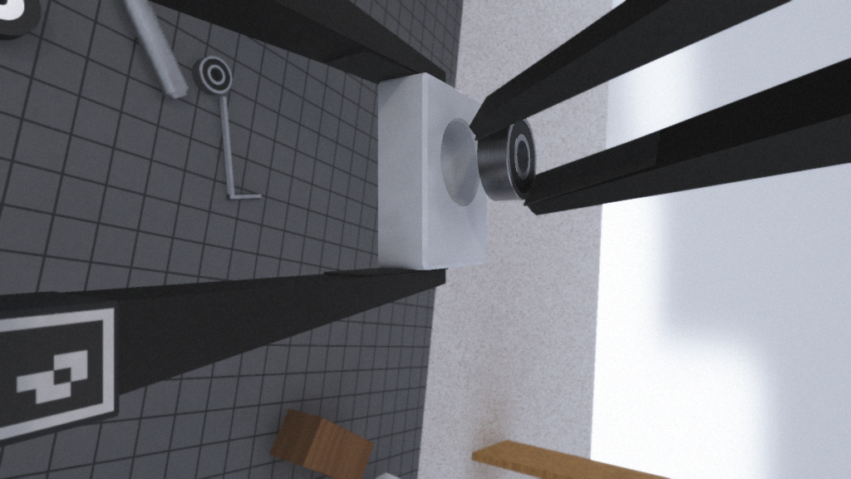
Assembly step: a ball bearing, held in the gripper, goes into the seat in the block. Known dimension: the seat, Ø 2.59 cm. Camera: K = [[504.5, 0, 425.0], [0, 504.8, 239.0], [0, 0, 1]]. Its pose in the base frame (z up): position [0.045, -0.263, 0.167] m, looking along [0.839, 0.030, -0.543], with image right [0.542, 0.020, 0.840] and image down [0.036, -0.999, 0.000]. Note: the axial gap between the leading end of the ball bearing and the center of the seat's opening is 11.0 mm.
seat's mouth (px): (462, 162)
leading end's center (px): (494, 159)
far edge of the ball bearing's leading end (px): (509, 158)
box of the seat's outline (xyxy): [442, 120, 479, 203]
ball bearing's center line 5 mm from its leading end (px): (510, 158)
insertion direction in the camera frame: [-0.86, 0.00, 0.51]
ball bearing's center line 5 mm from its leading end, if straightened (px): (510, 158)
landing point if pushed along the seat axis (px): (462, 162)

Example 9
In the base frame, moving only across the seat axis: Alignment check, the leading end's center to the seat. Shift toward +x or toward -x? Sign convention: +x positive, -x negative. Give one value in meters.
-0.0001

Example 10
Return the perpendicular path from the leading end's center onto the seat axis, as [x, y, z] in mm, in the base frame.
[-0.1, -0.1, 0.0]

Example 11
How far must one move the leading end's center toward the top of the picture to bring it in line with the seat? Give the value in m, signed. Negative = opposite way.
-0.0001

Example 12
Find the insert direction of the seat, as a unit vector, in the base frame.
[-0.03, 0.00, -1.00]
